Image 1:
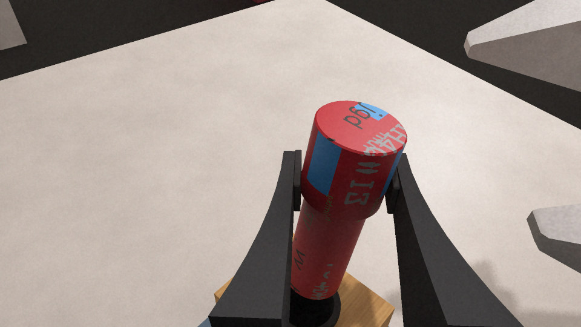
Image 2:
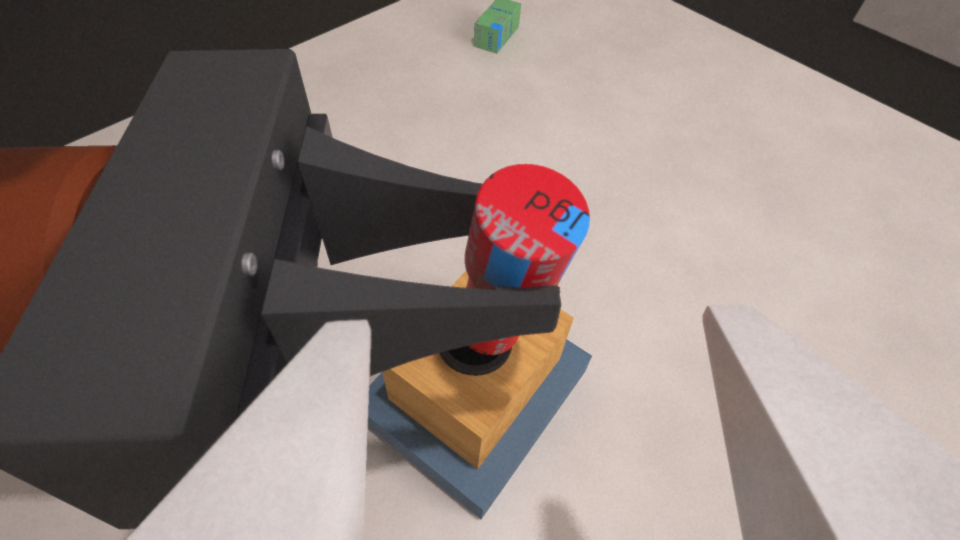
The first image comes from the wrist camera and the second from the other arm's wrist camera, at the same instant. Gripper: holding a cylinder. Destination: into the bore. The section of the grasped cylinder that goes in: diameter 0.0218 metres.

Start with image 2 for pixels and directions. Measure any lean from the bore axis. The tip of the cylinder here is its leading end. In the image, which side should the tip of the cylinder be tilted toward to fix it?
Right
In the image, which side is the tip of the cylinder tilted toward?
Left
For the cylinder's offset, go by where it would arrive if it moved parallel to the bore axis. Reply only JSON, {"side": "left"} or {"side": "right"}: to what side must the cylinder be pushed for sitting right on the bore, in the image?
{"side": "left"}
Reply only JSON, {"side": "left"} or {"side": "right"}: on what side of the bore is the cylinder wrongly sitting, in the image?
{"side": "right"}
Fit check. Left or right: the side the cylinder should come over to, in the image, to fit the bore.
Left
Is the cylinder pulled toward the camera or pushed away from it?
pulled
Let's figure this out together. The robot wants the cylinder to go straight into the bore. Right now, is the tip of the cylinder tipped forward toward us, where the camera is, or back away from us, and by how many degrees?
Back away from us, 7.1 degrees.
